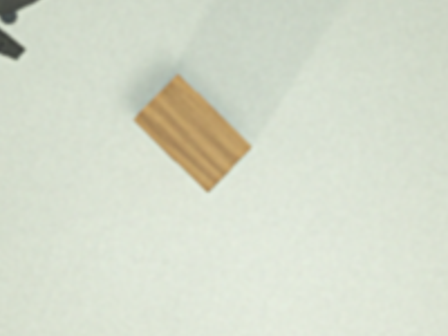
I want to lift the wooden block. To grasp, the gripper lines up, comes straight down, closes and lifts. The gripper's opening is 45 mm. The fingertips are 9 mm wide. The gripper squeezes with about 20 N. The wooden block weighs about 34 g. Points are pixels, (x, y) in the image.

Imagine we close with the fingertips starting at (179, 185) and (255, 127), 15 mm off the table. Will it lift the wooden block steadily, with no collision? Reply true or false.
true
